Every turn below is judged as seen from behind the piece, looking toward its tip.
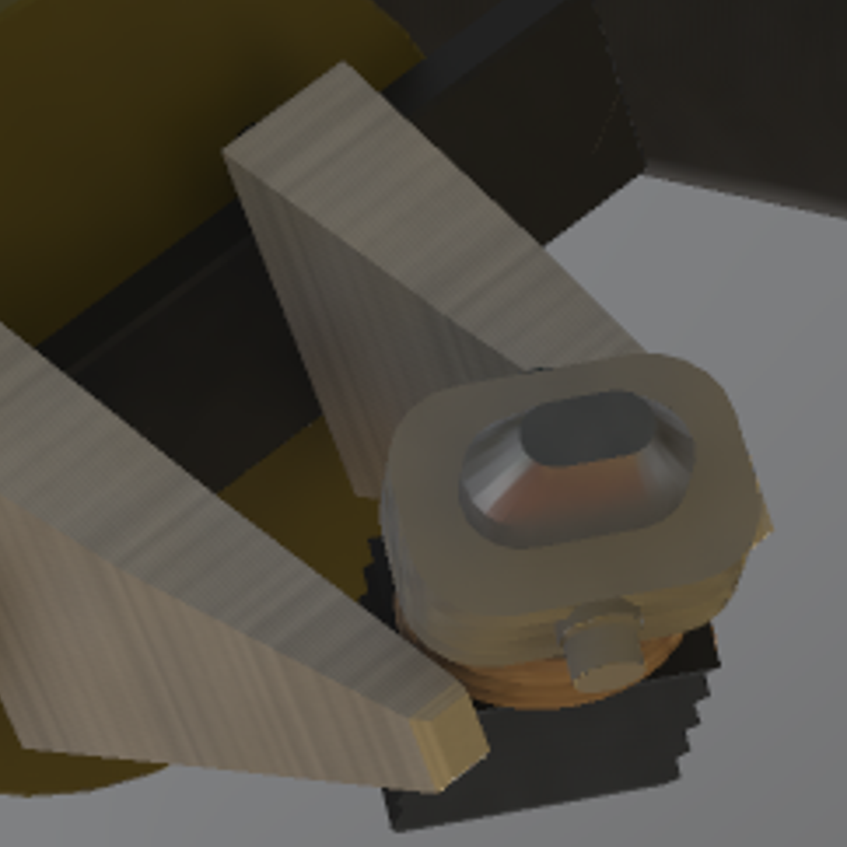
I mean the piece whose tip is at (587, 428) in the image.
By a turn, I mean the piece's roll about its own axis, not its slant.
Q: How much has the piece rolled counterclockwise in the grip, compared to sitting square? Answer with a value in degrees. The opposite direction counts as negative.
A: +29
